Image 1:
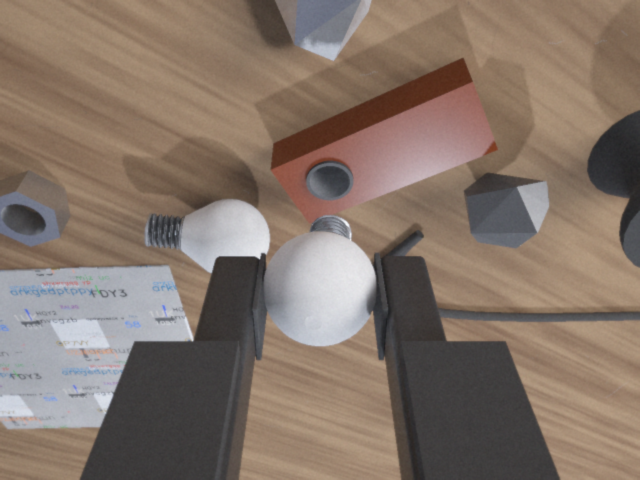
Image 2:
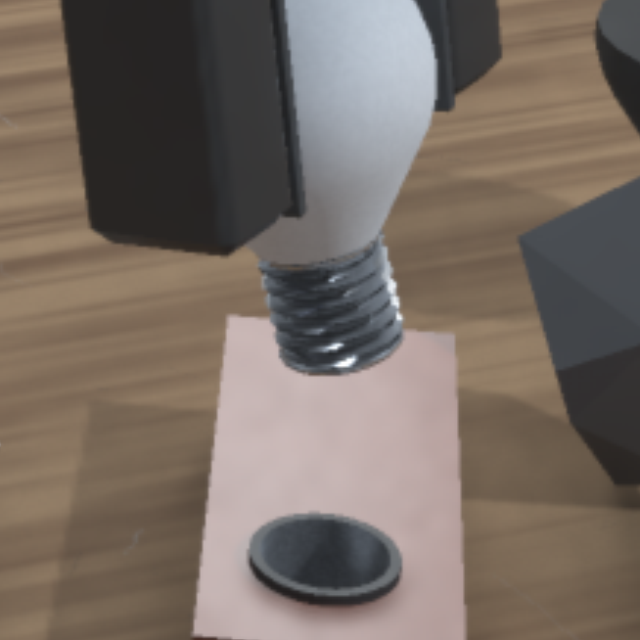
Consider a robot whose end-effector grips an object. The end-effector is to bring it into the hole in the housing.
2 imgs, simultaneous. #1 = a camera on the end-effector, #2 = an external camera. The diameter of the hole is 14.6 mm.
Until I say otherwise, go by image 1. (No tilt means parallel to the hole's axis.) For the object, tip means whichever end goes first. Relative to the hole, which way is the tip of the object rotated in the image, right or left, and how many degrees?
Right, 5.9 degrees
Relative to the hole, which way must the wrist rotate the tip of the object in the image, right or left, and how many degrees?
Left, 5.9 degrees
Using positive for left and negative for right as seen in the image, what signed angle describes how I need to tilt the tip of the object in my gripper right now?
5.9°
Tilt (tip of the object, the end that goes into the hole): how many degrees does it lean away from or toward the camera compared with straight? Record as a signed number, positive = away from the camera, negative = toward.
14.3°
